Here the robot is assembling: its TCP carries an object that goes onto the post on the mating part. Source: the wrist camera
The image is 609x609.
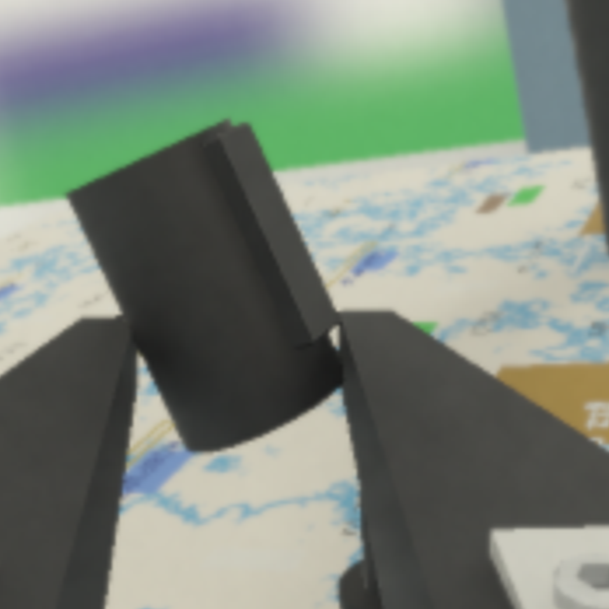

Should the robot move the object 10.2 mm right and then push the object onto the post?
Not yet. Swing the object's top 13° right and 6° to the near side, pivoting on its leading end. Then make that move, and push it straight on.
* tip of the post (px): [379, 489]
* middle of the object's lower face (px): [266, 410]
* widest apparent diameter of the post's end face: 41 px
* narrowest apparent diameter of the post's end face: 18 px
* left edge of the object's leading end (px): [185, 447]
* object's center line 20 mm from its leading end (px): [188, 242]
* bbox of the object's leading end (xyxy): [185, 369, 347, 455]
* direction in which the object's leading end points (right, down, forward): [0.42, 0.91, 0.05]
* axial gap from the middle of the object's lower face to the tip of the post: 11.2 mm
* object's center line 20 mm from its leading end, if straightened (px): [228, 231]
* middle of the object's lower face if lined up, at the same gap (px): [360, 392]
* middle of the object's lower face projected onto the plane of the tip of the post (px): [287, 507]
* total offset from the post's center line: 10.2 mm
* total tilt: 14°
